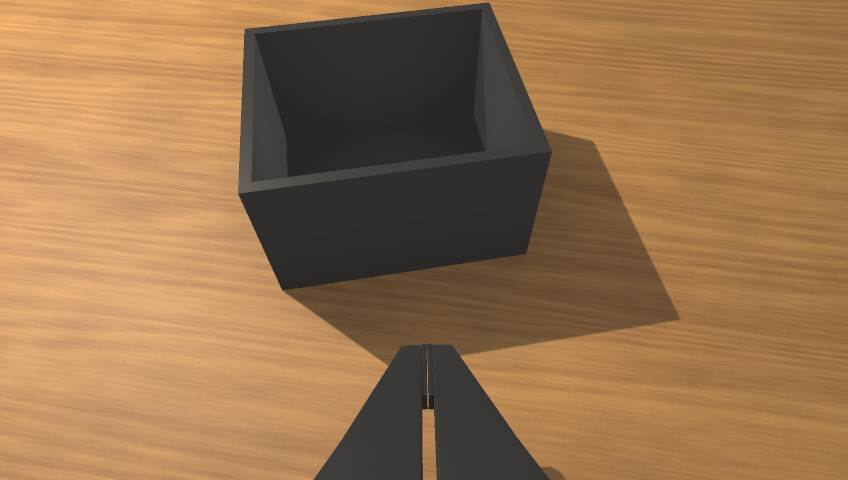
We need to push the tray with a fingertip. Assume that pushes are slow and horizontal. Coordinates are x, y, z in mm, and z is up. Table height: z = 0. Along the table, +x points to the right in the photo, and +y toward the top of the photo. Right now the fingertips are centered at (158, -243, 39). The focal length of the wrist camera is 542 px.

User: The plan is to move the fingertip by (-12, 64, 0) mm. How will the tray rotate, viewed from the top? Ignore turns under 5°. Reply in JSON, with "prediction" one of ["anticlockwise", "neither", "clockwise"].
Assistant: {"prediction": "neither"}

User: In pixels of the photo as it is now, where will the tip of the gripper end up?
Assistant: (393, 181)

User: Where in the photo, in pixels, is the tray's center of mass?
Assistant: (388, 153)

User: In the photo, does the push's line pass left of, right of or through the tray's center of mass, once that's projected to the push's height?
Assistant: Through it

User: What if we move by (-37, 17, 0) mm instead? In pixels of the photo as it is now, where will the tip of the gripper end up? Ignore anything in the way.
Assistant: (306, 298)

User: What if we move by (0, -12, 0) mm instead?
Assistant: (427, 392)

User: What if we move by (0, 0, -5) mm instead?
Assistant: (426, 358)
